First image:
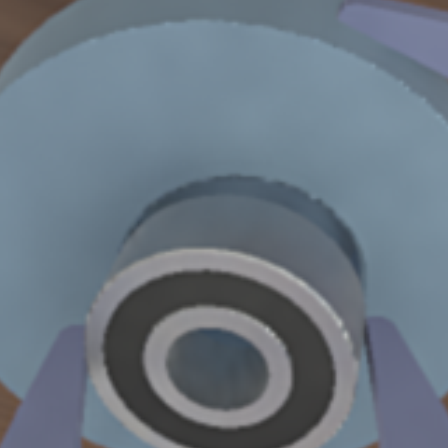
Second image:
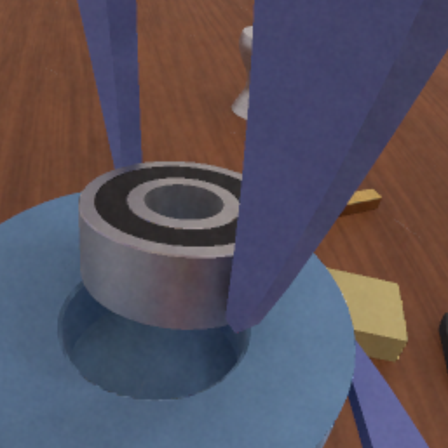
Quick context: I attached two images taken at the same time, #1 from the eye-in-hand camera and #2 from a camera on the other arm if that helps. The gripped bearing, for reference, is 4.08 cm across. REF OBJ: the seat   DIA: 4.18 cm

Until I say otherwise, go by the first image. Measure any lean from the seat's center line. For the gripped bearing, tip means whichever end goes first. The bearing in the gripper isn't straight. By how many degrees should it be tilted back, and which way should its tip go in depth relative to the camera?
5°, tip toward the camera
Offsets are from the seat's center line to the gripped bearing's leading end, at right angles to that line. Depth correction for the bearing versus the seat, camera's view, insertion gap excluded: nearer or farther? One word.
farther
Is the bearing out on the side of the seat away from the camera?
No
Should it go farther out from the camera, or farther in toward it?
Farther out from the camera, 5.6 mm.
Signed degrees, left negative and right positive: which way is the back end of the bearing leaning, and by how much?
-7°
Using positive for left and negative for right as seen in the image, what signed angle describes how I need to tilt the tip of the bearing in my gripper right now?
7°
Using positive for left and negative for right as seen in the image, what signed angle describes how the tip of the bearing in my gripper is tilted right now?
-7°
